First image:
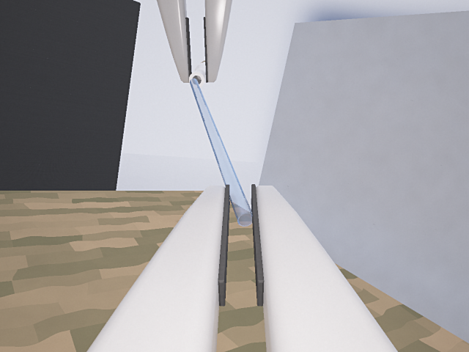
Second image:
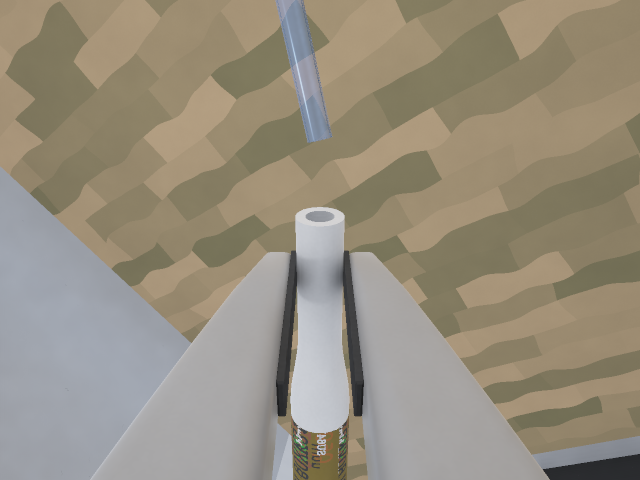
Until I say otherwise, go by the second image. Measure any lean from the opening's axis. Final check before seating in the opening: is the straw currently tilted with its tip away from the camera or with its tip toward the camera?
It is tilted with its tip 10° toward the camera.
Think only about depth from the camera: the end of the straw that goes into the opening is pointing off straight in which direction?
Toward the camera
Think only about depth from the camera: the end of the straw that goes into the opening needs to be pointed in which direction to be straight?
Away from the camera
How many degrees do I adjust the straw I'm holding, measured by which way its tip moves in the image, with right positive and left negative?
-13°
